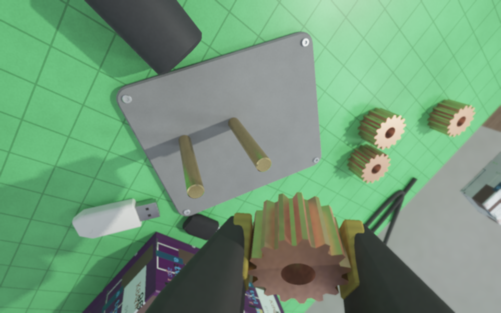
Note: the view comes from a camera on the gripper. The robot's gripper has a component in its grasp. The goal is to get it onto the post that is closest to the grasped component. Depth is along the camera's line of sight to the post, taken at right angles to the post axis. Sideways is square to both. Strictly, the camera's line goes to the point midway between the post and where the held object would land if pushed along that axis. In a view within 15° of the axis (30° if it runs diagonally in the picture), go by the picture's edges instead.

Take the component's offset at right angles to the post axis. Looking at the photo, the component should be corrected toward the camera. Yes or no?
Yes
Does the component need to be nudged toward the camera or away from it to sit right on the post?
Toward it
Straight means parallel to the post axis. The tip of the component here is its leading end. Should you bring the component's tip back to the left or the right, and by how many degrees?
The left, 20°
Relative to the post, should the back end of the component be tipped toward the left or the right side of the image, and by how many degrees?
Toward the right side, 20 degrees
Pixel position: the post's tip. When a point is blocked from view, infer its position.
(264, 165)
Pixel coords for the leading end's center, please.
(293, 224)
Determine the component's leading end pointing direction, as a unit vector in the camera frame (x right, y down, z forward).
[0.09, -0.49, 0.86]
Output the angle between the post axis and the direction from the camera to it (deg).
38
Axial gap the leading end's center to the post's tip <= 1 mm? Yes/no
no
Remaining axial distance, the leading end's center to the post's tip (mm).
30.5 mm
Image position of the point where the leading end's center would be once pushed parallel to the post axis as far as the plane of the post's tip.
(260, 173)
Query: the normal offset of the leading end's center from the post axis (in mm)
4.2
